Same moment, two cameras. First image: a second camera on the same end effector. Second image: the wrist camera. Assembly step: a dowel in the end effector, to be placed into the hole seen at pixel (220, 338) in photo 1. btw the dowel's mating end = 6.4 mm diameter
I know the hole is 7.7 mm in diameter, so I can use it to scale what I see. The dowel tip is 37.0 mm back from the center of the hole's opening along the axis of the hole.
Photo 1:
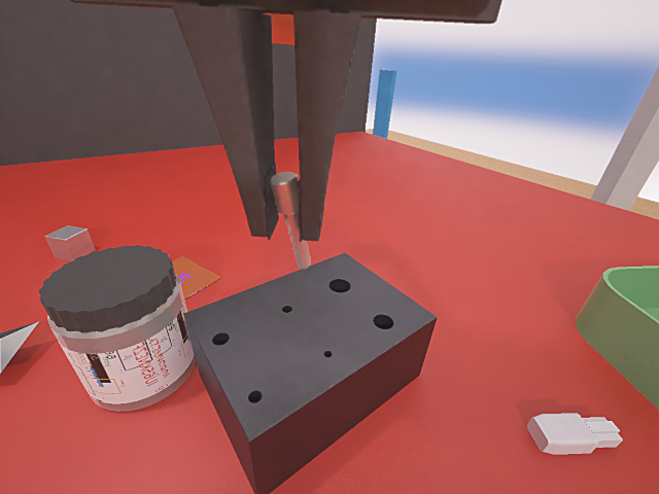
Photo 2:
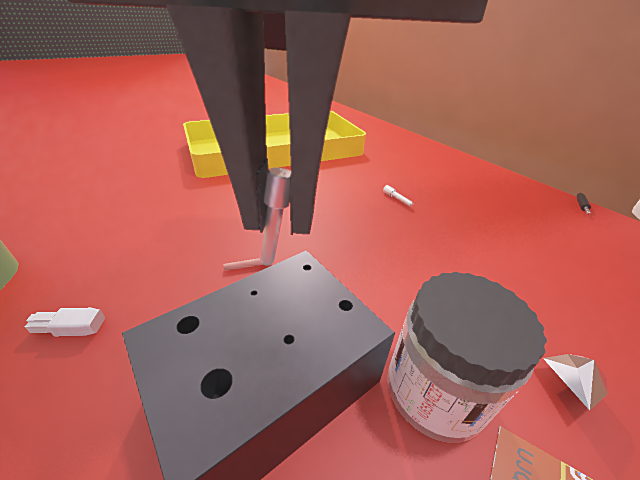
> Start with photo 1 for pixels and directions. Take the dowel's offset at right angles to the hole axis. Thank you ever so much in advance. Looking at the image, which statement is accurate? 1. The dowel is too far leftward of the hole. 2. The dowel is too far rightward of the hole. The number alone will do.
2
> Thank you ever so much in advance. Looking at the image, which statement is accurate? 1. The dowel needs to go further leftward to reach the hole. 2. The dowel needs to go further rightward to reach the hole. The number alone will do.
1
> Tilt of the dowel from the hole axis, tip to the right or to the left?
Right
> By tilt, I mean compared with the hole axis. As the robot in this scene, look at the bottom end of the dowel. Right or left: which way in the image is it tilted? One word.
right
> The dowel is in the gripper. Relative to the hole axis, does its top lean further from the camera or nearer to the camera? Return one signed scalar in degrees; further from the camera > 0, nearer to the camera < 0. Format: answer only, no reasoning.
-3.6
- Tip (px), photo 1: x=305, y=267
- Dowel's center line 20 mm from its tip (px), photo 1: x=295, y=229
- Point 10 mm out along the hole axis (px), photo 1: x=218, y=323
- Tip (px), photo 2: x=266, y=263
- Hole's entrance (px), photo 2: x=345, y=305
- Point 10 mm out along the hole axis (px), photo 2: x=347, y=292
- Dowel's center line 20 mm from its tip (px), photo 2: x=272, y=225
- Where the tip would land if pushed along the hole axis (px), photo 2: x=271, y=316
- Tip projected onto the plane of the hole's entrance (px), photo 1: x=304, y=327
